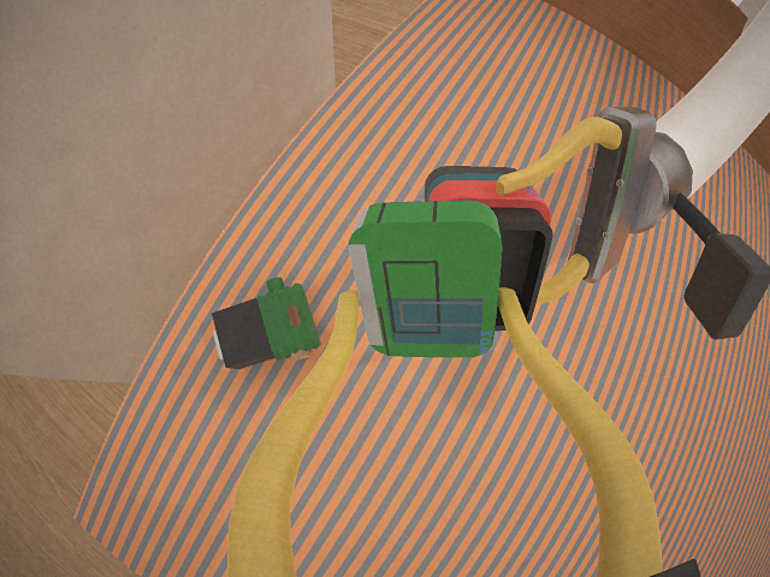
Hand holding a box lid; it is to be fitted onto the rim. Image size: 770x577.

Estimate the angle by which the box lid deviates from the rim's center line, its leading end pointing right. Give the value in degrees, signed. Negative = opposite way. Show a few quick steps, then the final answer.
Leading end at [429, 274]
10 mm back along its center line: [428, 293]
If it were straight, that would be at [432, 292]
The difference has a component of 4.3 px left
At about 3.0 px/mm, that's 4.3 / 3.0 = 1.4 mm
Its rear end leans asin(1.4 / 10) = 8° that way, so its leading end points right
Answer: 8
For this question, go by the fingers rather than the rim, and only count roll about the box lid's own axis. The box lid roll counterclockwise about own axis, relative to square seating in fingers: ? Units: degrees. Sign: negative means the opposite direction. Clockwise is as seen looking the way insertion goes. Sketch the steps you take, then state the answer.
Across its leading end, its midline runs from [366, 275] to [494, 274]
Square in the fingers, that would run from [365, 270] to [494, 279]
So it's rolled about 5° counterclockwise
Answer: 5
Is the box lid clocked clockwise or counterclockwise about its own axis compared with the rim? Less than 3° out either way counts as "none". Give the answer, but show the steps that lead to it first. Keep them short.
Across its leading end, its midline runs from [366, 275] to [494, 274]
Matched to the rim, that would run from [365, 270] to [494, 279]
So it's rolled about 5° counterclockwise
Answer: Counterclockwise
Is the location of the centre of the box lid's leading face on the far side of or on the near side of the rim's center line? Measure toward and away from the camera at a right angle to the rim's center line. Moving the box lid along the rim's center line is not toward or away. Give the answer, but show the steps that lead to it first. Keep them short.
Leading end at [429, 274], rim at [494, 282]
Gap along the axis ≈ 4.0 mm
Pushed straight on, it lands at [428, 268]
Its miss has a component of 30.3 px to the near side
Scale that way ≈ 2.16 px/mm
Offset = 30.3 / 2.16 = 14.0 mm
Answer: Near side
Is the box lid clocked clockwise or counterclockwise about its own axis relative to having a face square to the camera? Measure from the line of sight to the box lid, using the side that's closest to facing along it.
Counterclockwise
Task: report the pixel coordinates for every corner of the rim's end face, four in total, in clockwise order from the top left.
[448, 221], [555, 223], [528, 329], [439, 332]
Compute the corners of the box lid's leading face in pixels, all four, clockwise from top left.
[352, 203], [498, 199], [489, 332], [376, 331]
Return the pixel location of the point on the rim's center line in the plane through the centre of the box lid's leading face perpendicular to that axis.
[496, 288]
